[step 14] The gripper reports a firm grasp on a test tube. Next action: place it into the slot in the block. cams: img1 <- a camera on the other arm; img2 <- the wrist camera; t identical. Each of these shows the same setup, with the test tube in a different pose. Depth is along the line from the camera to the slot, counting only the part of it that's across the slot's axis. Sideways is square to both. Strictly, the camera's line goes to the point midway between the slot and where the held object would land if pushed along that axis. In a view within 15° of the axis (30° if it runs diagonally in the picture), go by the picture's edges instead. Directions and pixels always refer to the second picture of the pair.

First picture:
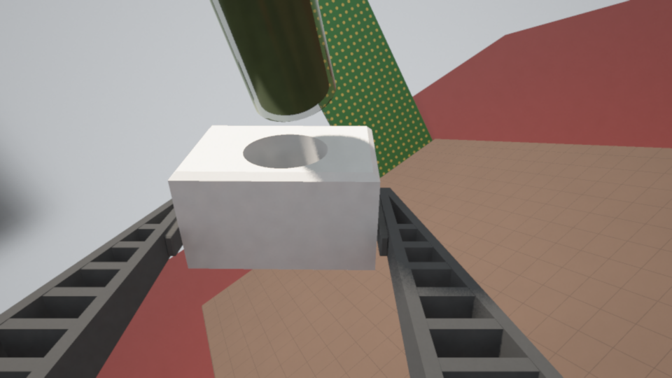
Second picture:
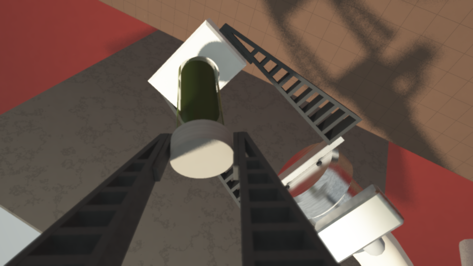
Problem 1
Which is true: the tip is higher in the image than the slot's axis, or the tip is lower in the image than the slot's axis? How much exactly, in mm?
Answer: Higher, 5 mm

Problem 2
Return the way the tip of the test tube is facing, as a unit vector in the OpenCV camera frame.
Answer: [-0.13, -0.72, 0.68]

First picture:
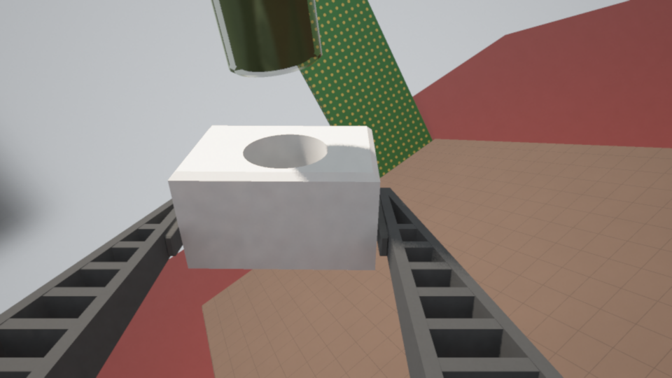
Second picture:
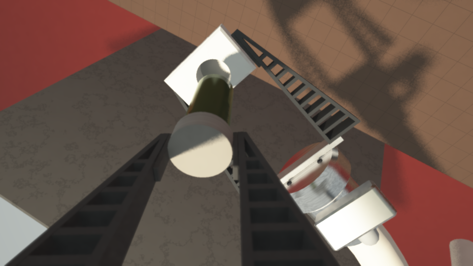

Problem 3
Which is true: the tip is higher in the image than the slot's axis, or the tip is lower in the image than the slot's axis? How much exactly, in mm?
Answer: Lower, 3 mm

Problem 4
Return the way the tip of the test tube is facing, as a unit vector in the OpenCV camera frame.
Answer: [0.04, -0.53, 0.85]

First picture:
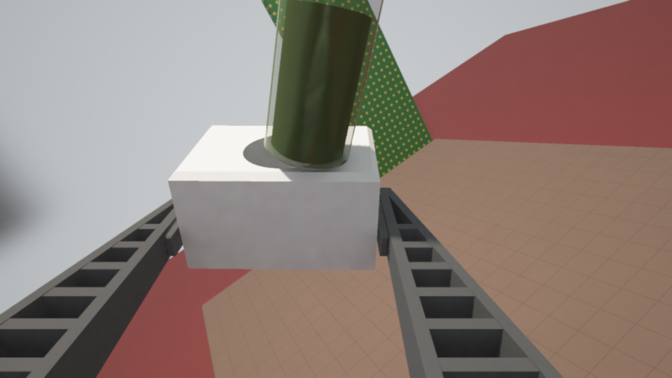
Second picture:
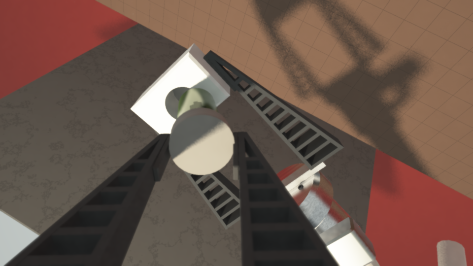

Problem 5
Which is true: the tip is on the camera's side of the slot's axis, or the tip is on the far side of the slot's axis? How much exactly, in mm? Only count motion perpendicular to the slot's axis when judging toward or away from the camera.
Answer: Camera's side, 3 mm

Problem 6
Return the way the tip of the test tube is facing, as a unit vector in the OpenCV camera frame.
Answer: [-0.16, -0.35, 0.92]

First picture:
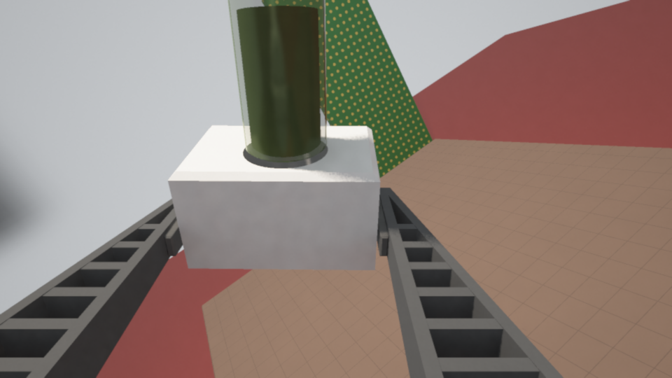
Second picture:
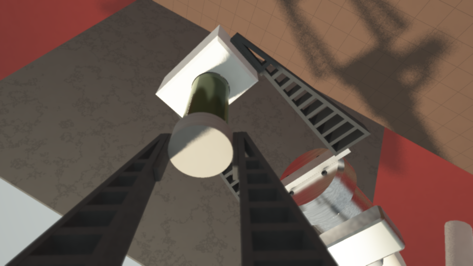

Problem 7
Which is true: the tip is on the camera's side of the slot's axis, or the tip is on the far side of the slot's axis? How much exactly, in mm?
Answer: 0 mm

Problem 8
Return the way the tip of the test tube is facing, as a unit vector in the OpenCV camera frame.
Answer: [-0.01, -0.54, 0.84]
